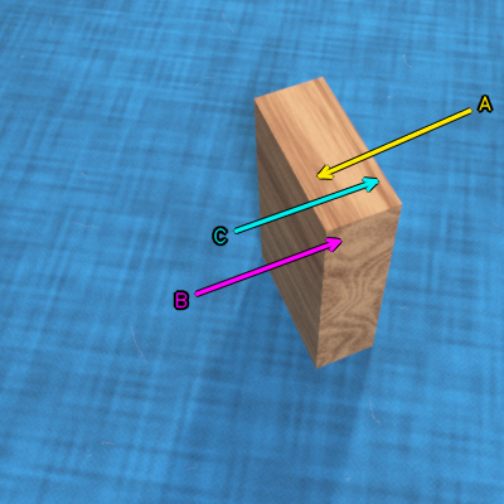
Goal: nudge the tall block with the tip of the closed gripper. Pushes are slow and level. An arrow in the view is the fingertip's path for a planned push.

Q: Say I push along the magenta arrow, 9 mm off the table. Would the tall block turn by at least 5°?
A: Yes.

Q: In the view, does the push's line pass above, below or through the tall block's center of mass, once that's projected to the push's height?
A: Above it

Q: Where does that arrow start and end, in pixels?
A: From [196, 293] to [338, 241]
